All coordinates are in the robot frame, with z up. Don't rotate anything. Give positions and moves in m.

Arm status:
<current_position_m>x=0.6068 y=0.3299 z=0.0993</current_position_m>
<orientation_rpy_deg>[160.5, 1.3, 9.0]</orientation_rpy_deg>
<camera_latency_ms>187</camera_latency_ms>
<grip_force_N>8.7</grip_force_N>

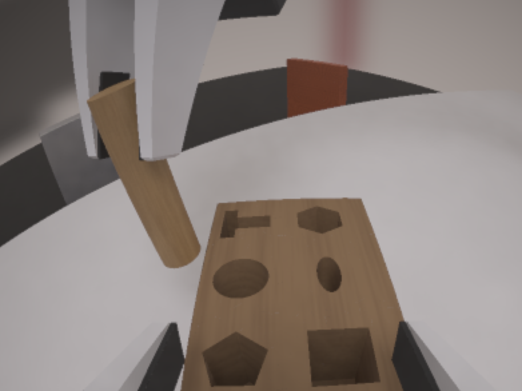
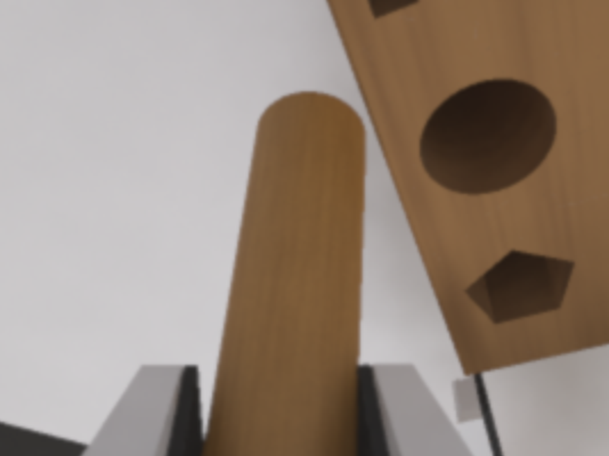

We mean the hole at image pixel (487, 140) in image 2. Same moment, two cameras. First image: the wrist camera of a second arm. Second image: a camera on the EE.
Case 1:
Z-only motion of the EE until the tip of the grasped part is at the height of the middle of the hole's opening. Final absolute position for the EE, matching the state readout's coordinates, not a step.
x=0.6068 y=0.3299 z=0.0953

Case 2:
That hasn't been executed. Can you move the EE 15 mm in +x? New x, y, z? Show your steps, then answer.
Now at x=0.6068 y=0.3299 z=0.0993
Move by x=0.0150 y=0.0000 z=0.0000
x: 0.6068 + 0.0150 = 0.6218
y: 0.3299 + 0.0000 = 0.3299
z: 0.0993 + 0.0000 = 0.0993
Final answer: x=0.6218 y=0.3299 z=0.0993
